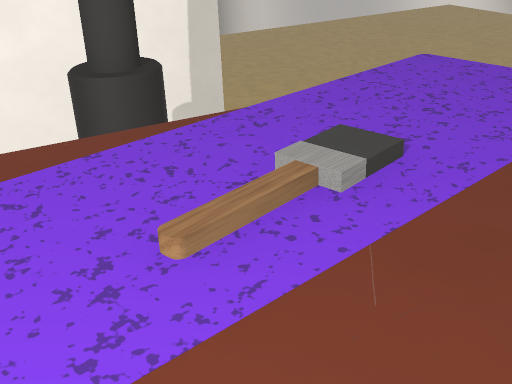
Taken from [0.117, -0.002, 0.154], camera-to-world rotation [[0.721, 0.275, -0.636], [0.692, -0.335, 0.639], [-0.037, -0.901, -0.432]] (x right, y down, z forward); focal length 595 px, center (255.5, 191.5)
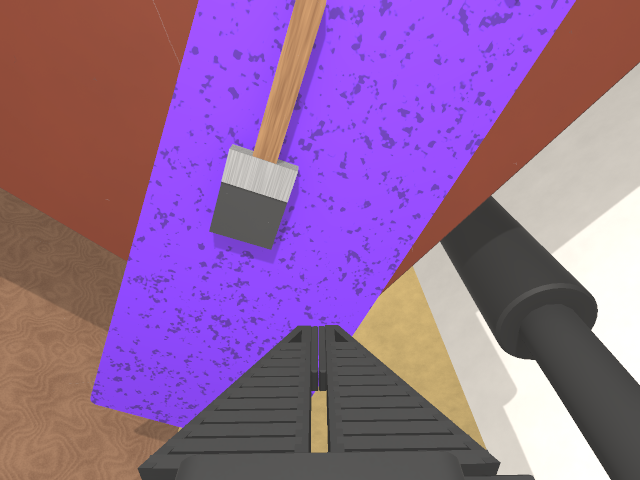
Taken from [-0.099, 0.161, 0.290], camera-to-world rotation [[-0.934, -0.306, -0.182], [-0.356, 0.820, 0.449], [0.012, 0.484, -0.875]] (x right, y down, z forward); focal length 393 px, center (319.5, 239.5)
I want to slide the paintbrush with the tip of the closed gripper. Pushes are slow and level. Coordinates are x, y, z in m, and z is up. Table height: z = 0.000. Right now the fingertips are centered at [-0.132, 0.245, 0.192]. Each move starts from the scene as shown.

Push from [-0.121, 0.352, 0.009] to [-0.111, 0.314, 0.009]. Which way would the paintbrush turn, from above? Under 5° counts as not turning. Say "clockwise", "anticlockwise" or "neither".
neither

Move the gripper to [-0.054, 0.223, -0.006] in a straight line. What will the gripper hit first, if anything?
The table

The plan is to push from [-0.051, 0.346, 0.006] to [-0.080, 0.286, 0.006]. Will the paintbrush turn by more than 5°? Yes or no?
Yes

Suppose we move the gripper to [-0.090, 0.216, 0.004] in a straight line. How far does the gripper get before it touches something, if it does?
About 0.187 m

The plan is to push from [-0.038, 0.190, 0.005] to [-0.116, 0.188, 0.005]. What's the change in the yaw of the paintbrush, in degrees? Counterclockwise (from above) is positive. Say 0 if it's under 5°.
-23

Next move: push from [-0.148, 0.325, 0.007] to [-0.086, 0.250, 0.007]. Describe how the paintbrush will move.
It slides, and turns clockwise by about 15° (seen from above).
